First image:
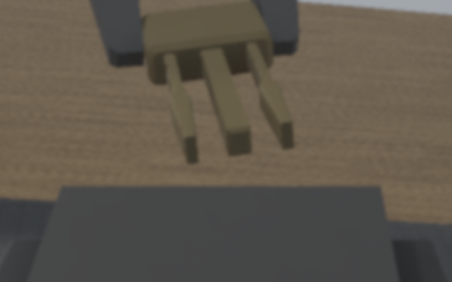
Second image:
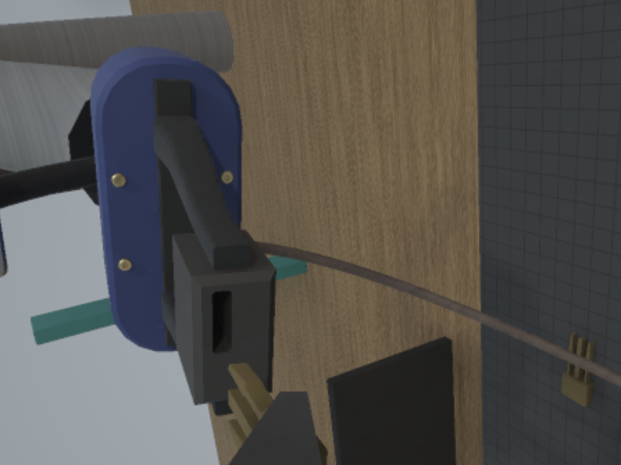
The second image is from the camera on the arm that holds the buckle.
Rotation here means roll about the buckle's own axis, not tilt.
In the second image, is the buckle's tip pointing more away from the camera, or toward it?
away

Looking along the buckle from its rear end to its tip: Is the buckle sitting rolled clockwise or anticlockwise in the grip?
clockwise

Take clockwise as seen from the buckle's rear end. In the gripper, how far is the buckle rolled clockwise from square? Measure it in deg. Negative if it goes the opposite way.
4

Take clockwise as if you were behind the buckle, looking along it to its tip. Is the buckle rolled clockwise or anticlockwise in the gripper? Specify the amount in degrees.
clockwise, 4°

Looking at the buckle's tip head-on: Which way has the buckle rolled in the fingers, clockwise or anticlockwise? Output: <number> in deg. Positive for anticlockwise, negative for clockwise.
4
